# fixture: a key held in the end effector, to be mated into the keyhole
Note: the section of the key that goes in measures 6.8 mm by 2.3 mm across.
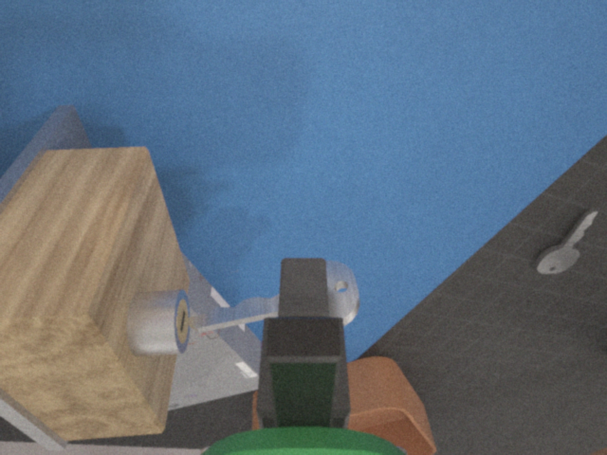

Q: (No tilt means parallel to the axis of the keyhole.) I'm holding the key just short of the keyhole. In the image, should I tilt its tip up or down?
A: Up

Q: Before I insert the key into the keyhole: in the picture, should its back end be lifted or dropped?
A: Dropped

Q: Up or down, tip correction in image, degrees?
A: Up 8°

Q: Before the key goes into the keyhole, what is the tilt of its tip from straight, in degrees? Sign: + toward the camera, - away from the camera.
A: -10°

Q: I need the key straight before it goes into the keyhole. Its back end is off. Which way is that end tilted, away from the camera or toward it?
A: Toward the camera.

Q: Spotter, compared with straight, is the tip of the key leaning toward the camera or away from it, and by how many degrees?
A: Away from the camera, 10°
